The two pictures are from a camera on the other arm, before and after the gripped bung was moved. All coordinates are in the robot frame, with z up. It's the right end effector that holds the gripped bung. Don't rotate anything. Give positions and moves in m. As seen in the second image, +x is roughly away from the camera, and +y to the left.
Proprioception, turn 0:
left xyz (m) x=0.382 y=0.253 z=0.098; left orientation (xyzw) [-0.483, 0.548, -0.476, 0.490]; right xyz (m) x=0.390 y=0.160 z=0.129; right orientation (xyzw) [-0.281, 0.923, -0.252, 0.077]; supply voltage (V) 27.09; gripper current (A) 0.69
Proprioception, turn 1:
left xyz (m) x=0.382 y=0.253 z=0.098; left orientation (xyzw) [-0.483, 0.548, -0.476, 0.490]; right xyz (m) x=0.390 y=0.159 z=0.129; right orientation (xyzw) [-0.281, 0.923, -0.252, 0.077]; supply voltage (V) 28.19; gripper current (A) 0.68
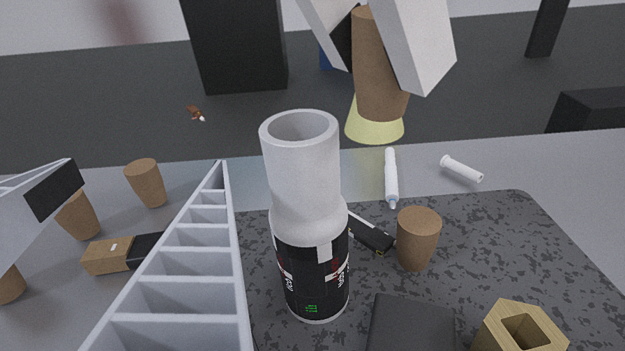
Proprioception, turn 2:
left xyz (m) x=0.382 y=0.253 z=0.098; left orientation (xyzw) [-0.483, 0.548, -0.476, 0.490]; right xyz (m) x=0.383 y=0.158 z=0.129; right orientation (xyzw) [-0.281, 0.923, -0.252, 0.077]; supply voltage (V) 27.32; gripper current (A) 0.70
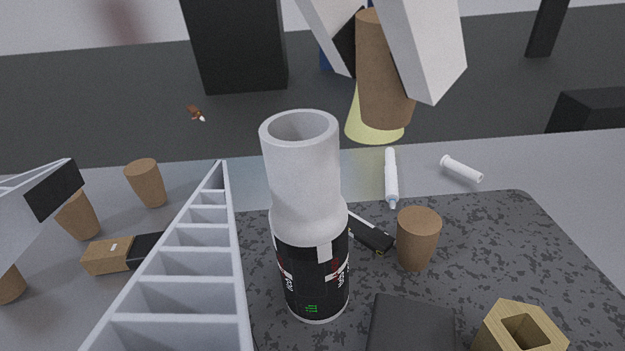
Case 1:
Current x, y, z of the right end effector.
x=0.383 y=0.158 z=0.129
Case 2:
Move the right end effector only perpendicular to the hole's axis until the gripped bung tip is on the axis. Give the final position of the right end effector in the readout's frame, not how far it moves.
x=0.385 y=0.191 z=0.129
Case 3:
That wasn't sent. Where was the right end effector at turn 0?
x=0.390 y=0.160 z=0.129
